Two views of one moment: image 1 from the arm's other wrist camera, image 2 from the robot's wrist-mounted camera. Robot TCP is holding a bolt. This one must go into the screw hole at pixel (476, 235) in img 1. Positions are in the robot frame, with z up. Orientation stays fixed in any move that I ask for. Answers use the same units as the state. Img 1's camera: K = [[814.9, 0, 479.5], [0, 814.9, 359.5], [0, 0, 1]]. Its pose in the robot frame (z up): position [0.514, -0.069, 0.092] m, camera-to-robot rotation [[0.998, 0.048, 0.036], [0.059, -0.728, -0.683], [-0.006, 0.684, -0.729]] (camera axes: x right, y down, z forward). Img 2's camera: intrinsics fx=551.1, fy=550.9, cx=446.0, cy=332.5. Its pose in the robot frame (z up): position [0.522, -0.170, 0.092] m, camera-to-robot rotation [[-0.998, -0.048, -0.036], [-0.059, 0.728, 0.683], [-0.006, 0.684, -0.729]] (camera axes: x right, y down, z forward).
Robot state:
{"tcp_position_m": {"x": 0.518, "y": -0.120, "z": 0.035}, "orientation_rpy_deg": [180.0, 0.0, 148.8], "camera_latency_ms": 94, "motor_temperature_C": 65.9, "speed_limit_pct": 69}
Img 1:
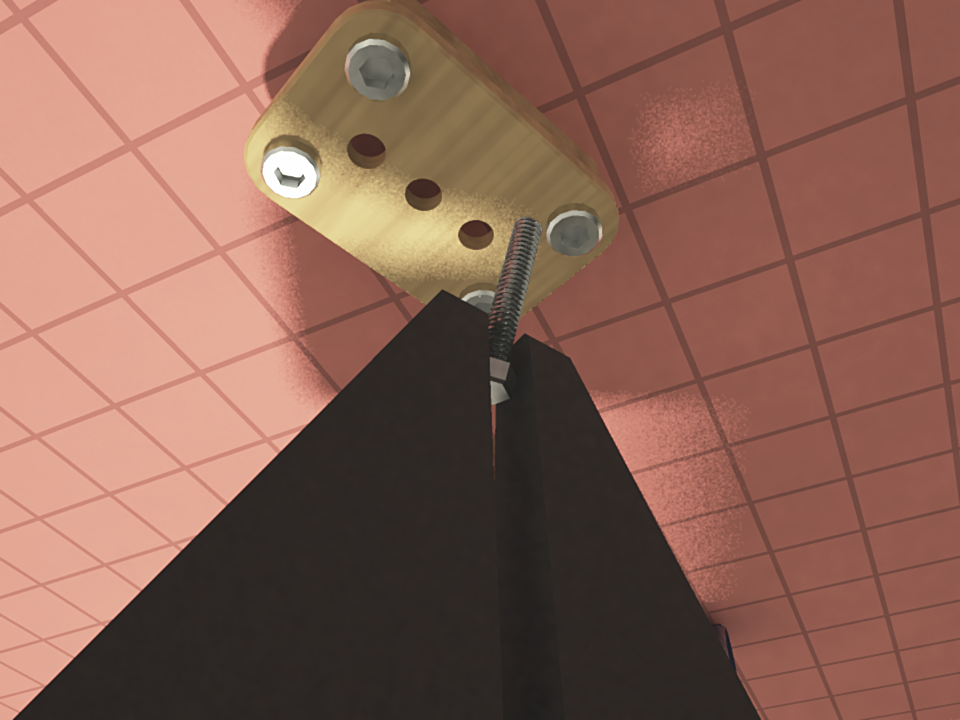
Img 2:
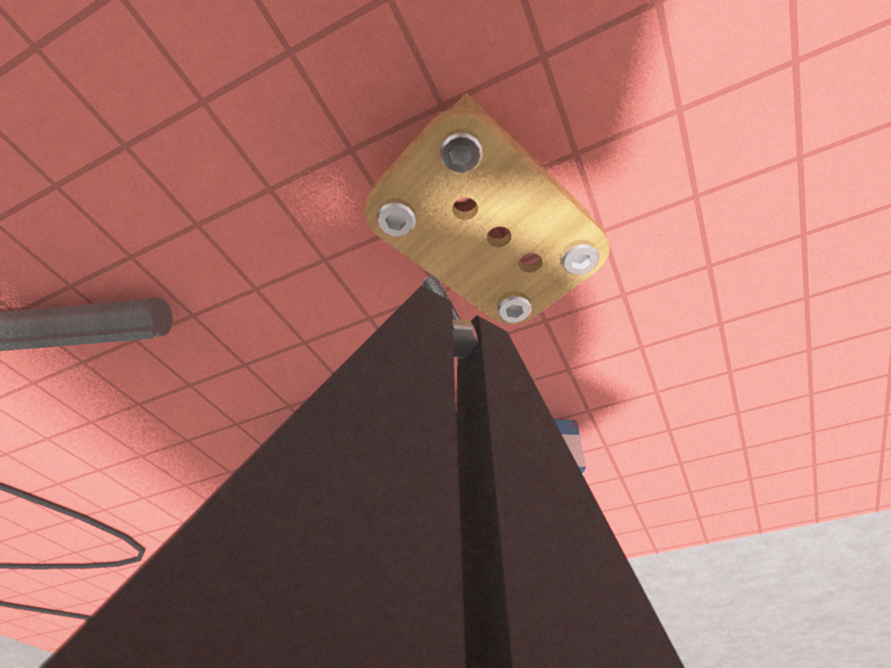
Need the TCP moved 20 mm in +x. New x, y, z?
{"x": 0.538, "y": -0.120, "z": 0.035}
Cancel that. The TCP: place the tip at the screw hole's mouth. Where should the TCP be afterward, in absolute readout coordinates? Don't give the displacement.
{"x": 0.513, "y": -0.128, "z": 0.025}
